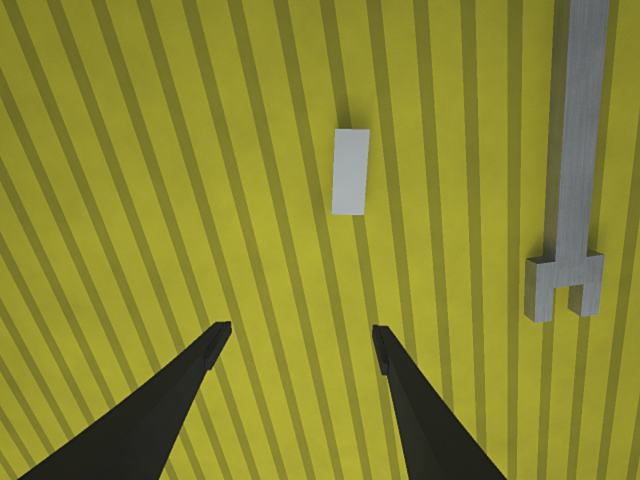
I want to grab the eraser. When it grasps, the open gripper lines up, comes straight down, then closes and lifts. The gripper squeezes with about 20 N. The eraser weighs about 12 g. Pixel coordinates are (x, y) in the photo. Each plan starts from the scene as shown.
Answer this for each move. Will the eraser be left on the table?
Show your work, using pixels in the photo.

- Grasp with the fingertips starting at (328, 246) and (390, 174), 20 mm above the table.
Way in: clear.
Between the pads: nothing. They close 8 mm short of it.
Answer: Yes.

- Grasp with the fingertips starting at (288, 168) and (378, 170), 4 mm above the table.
Way in: clear.
The fingers overlap it by 8 mm from their tips.
Width at the pads: 21 mm
Once gripped, the pads press on it head-on.
Weight: about 12 g
Center of mass: (349, 173), 2 mm horizontally from the middle of where it's gripped
The pads can hold that.
Answer: No.

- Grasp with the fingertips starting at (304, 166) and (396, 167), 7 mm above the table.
Way in: clear.
The fingers overlap it by 5 mm from their tips.
Width at the pads: 21 mm
Once gripped, the pads press on it head-on.
Weight: about 12 g
Center of mass: (349, 173), 4 mm horizontally from the middle of where it's gripped
The pads can hold that.
Answer: No.
